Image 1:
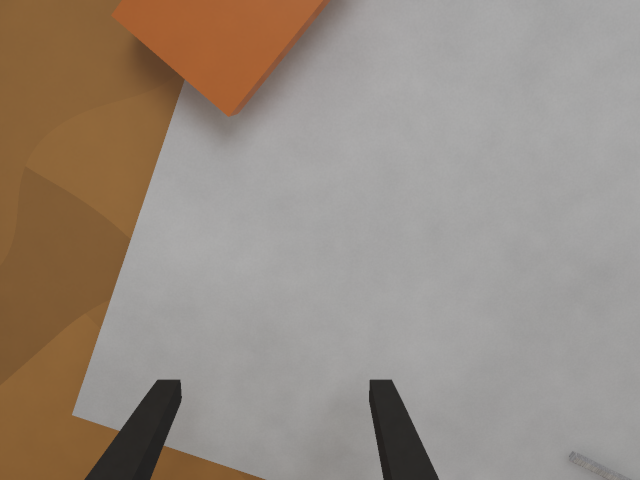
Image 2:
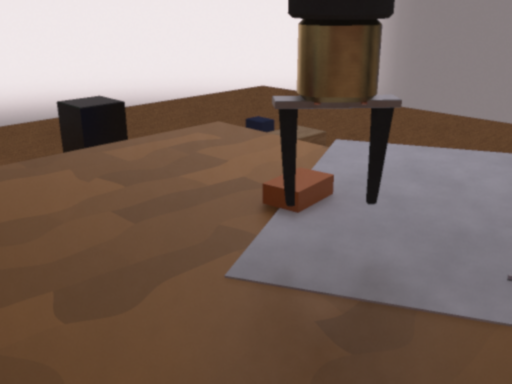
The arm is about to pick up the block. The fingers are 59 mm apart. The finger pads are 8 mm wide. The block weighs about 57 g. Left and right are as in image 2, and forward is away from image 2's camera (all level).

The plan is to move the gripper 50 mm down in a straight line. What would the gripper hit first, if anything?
The table
